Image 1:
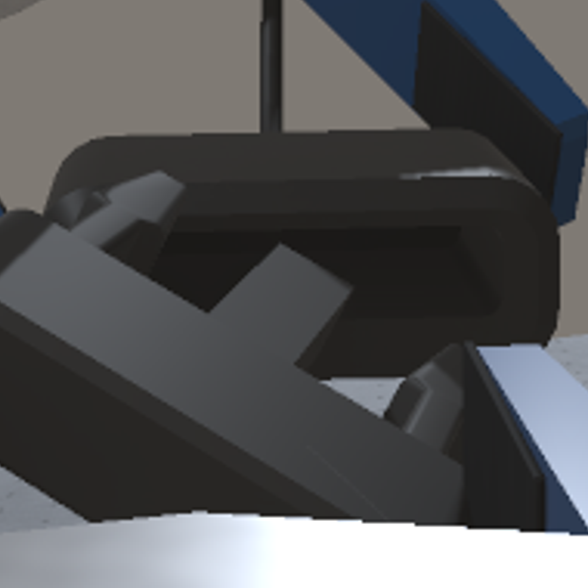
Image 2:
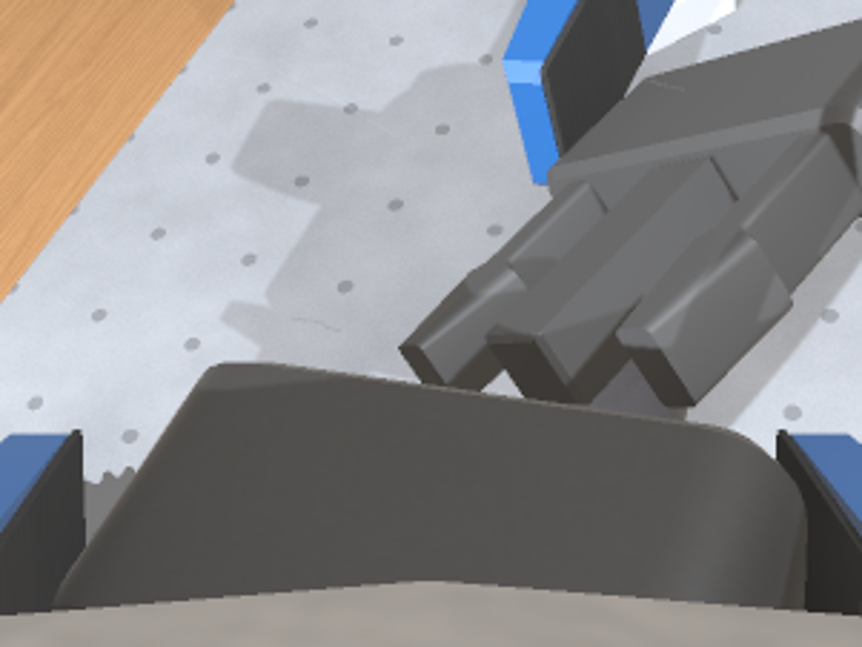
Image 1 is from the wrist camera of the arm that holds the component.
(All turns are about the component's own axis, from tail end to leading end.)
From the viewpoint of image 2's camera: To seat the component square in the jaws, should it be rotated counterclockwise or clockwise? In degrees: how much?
28° clockwise
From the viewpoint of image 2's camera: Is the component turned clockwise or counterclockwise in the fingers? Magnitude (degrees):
28° counterclockwise
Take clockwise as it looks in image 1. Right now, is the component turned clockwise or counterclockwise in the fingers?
Clockwise
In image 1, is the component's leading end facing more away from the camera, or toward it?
Away
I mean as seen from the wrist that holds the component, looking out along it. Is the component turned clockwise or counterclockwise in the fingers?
Clockwise
